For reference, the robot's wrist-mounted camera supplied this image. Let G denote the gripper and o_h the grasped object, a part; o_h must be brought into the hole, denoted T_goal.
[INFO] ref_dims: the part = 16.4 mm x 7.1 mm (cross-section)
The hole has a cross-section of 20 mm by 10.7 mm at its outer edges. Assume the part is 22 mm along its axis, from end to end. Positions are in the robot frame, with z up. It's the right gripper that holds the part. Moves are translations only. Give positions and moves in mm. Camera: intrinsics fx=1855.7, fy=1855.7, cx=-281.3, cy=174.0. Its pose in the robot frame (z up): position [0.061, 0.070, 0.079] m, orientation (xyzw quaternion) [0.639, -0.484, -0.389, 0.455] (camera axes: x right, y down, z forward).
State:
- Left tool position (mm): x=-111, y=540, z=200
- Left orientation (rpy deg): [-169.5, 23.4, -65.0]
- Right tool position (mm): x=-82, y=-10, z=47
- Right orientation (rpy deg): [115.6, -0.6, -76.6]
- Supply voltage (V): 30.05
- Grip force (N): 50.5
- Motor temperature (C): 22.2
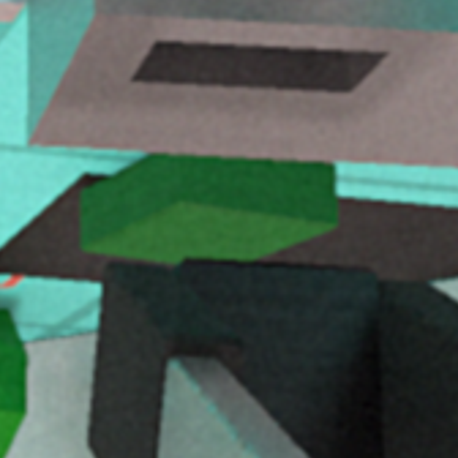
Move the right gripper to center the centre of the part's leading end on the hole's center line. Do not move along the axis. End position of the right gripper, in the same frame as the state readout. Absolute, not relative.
x=-82, y=-10, z=47
